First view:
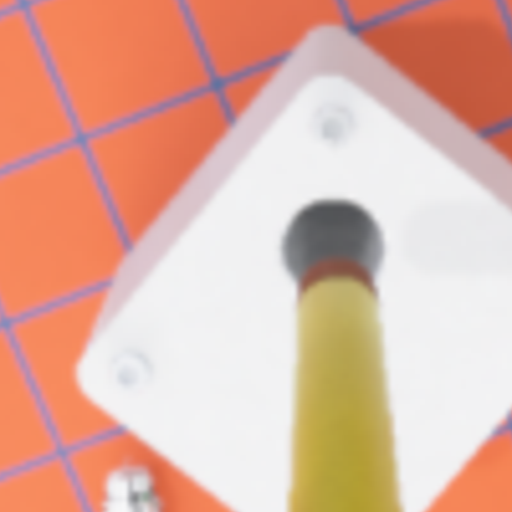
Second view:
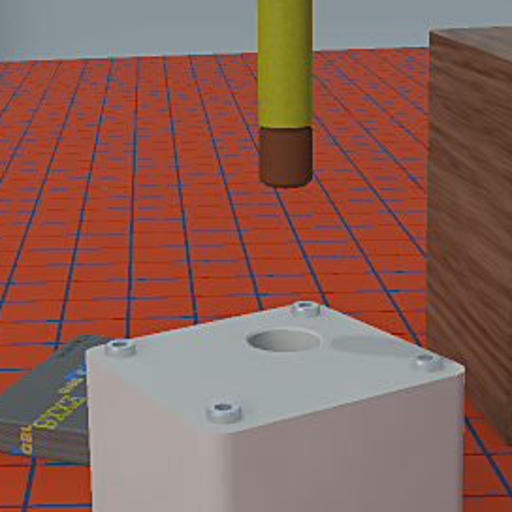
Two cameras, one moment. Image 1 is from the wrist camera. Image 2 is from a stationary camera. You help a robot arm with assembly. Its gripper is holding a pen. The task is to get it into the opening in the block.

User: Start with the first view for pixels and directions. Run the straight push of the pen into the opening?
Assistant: Yes. It's lined up and straight, so guide it straight in.
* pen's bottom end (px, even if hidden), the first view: (337, 296)
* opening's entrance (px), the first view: (333, 248)
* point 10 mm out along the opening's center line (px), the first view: (333, 267)
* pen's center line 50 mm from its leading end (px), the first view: (342, 431)
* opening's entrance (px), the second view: (284, 338)
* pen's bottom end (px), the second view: (285, 184)
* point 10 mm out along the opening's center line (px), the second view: (283, 284)
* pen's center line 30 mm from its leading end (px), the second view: (284, 10)
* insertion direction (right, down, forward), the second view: [0.04, 0.98, 0.21]
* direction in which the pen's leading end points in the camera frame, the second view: [0.03, 0.98, 0.20]
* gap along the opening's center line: 27.9 mm
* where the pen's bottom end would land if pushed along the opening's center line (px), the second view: (287, 337)
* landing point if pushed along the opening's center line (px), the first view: (336, 241)
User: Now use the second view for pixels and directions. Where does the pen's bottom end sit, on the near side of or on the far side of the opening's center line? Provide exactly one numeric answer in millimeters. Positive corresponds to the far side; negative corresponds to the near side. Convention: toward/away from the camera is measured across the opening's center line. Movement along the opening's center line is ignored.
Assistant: 0.7
